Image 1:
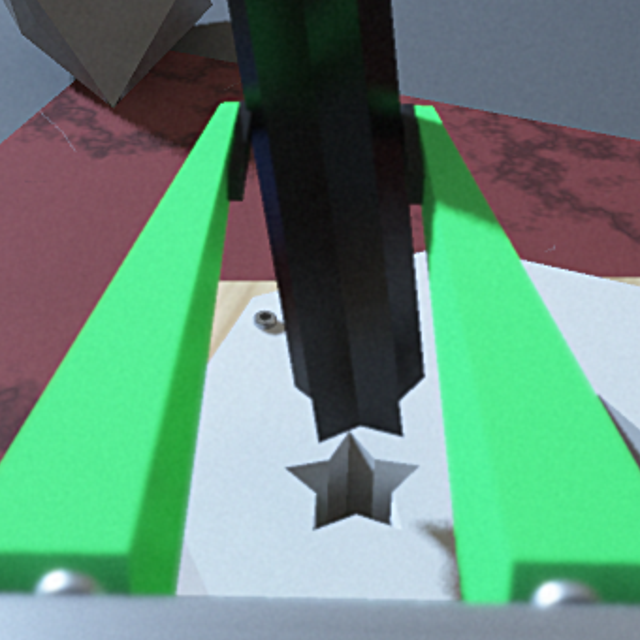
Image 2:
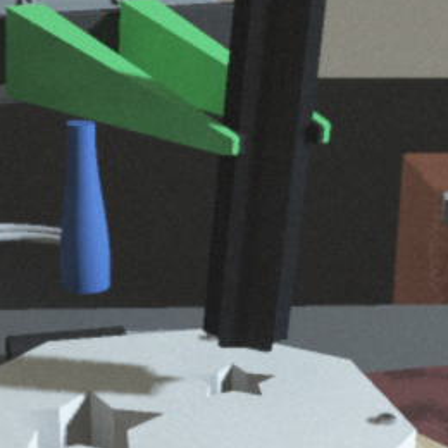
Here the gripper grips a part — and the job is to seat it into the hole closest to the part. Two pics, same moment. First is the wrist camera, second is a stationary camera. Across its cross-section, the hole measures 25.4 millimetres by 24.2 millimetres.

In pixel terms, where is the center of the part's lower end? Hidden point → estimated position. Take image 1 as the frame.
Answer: [360, 402]
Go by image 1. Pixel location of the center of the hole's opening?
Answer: [353, 483]
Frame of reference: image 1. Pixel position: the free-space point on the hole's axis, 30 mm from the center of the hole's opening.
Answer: [359, 358]
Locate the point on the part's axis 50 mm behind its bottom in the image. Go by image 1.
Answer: [330, 178]
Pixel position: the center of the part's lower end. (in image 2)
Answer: [244, 342]
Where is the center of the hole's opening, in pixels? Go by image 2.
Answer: [233, 380]
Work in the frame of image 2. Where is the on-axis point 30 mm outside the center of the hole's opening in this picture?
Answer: [235, 281]
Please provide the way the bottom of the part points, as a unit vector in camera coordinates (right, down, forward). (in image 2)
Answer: [-0.09, 0.95, 0.29]
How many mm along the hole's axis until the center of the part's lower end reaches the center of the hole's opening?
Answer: 14.1 mm
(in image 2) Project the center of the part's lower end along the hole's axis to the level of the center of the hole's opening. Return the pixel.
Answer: [243, 388]
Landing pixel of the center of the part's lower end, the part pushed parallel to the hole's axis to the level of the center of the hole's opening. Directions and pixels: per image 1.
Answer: [358, 458]
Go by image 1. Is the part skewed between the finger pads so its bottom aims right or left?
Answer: Right
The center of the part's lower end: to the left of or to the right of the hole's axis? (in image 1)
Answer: Right
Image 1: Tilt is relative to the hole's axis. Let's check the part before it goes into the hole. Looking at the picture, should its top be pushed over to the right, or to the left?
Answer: Right
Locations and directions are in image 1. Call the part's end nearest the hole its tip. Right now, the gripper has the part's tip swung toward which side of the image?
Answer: Right
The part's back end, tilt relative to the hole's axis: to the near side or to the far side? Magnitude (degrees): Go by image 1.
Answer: Near side, 2.6°
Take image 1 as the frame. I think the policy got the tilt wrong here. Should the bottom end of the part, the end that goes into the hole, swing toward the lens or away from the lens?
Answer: toward
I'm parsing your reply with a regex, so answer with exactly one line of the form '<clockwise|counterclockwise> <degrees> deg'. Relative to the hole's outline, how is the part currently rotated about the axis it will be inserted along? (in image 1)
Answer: clockwise 2.8 deg
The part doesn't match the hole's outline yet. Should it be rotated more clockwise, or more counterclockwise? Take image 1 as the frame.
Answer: It should be rotated more counterclockwise.
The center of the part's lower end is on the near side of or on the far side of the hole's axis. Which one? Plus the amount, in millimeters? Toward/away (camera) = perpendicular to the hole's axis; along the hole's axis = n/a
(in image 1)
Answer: Far side, 6.3 mm
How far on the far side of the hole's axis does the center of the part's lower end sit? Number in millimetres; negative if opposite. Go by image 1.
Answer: 6.3
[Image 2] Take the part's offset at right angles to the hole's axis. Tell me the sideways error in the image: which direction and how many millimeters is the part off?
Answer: Right, 2.9 mm
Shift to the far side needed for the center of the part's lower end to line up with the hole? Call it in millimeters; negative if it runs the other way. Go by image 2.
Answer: 5.6
